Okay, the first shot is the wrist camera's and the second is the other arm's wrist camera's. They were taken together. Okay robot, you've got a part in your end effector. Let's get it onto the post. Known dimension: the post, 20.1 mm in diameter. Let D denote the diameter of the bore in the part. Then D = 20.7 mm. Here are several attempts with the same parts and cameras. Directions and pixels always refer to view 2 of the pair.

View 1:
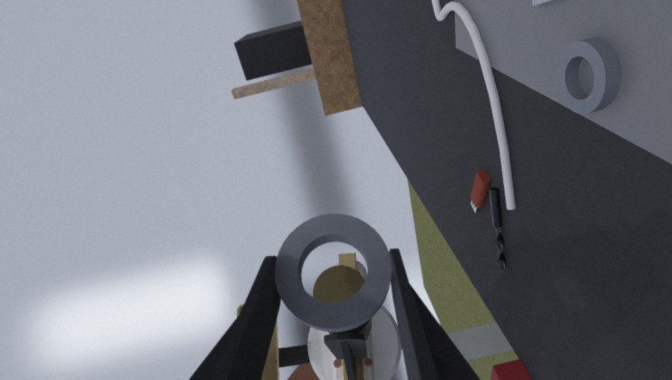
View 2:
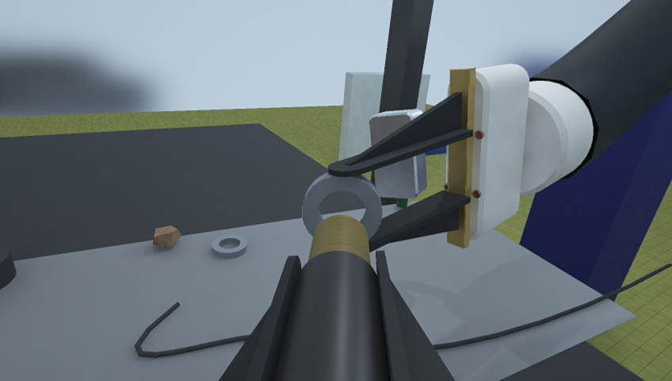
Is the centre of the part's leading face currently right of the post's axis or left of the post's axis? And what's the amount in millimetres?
0.0 mm
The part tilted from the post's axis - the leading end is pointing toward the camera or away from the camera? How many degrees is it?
0.0 degrees
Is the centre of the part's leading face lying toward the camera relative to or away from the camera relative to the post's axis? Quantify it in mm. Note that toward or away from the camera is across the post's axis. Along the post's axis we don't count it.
0.0 mm
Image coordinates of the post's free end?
(340, 240)
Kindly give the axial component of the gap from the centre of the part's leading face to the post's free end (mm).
24.3 mm

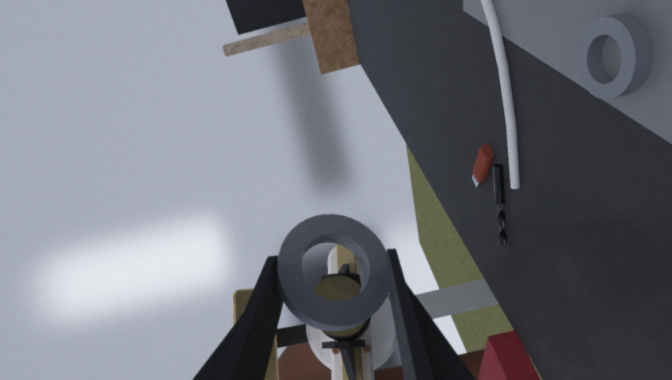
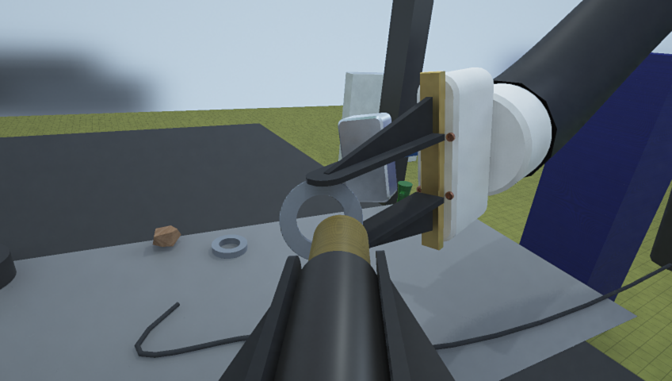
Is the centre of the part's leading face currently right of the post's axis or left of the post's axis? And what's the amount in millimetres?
left, 8.1 mm
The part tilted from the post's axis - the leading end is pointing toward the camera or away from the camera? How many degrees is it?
toward, 19.9 degrees
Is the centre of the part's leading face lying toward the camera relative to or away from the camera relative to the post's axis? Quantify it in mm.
away, 0.9 mm
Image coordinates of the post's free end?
(340, 240)
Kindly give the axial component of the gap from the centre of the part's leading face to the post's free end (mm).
17.4 mm

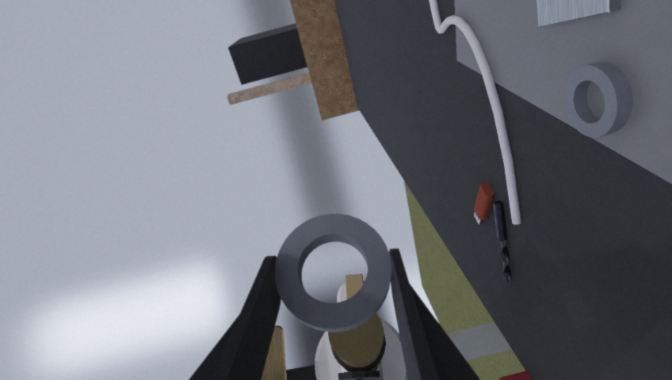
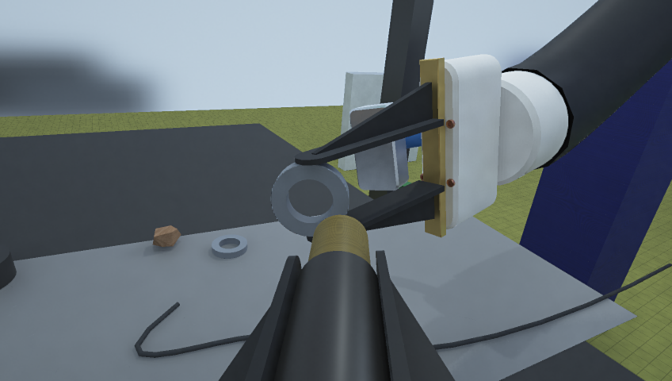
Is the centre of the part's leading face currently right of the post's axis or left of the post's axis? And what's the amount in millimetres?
left, 14.5 mm
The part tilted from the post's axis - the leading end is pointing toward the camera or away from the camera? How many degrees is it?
away, 0.8 degrees
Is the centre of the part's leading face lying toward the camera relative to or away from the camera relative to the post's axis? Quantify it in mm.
toward, 1.0 mm
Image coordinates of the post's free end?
(340, 240)
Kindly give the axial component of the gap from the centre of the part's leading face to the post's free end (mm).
28.8 mm
